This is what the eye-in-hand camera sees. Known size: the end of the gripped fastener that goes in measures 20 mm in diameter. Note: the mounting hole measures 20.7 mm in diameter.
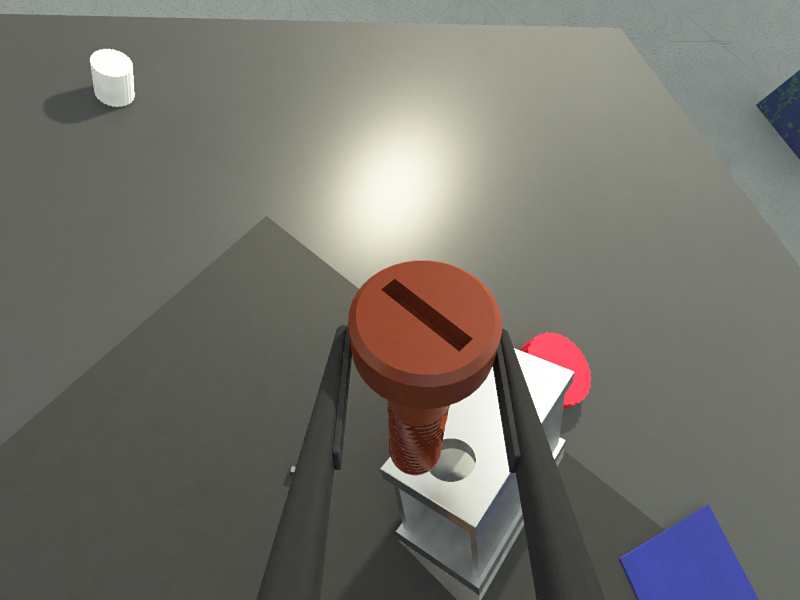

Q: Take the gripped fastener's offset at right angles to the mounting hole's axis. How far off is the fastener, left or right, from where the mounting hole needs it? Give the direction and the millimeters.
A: 13.7 mm left
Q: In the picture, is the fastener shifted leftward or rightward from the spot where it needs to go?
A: It's shifted leftward.
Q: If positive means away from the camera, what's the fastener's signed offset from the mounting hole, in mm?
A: -6.7 mm
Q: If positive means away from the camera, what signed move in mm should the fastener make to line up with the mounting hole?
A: +6.7 mm
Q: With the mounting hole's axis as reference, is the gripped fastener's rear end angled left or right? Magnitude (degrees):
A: right, 6°
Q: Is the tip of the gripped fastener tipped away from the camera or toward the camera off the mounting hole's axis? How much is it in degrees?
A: away, 14°
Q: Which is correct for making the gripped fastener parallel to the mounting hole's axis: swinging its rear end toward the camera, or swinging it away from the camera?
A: away
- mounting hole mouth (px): (450, 459)
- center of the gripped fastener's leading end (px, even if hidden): (414, 450)
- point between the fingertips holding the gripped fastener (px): (421, 334)
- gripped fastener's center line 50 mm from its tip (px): (419, 389)
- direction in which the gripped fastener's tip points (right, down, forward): [-0.01, 0.60, 0.80]
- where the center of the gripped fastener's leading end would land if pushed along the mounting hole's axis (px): (419, 477)
